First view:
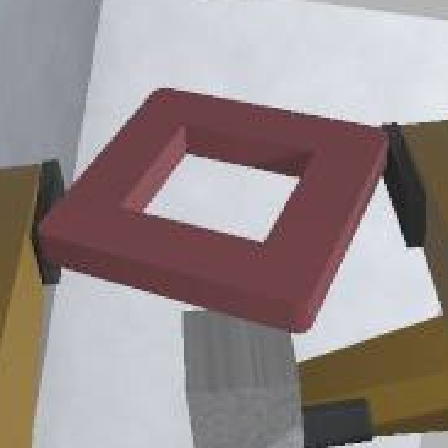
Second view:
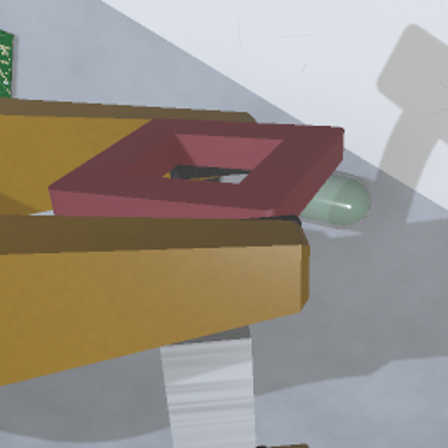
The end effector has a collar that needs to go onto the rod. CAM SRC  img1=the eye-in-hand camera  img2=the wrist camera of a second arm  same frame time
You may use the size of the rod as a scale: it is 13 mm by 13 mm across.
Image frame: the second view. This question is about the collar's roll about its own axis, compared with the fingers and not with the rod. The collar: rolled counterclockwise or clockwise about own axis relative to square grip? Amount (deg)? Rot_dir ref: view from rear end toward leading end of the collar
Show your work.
Across its leading end, its midline runs from [110, 180] to [314, 198]
Square in the fingers, that would run from [95, 199] to [317, 178]
So it's rolled about 27° clockwise
=> clockwise, 27 degrees
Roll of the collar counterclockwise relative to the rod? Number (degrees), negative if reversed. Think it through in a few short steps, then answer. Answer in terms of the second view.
Across its leading end, its midline runs from [110, 180] to [314, 198]
Matched to the rod, that would run from [95, 199] to [317, 178]
So it's rolled about 27° clockwise
=> -27
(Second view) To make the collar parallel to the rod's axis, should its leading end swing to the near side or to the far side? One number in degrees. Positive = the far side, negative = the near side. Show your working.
If it were straight, the collar would be seen about 72° from end-on
It's seen about 70° from end-on
Its rear end leans 72 - 70 = 2° to the near side, so its leading end points to the far side
=> -2
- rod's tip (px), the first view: [237, 345]
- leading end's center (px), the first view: [222, 209]
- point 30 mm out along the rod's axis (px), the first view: [214, 141]
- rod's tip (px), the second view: [203, 320]
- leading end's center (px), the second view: [206, 189]
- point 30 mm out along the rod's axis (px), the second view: [183, 104]
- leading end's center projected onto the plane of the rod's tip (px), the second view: [216, 318]
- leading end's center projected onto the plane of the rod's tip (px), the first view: [236, 333]
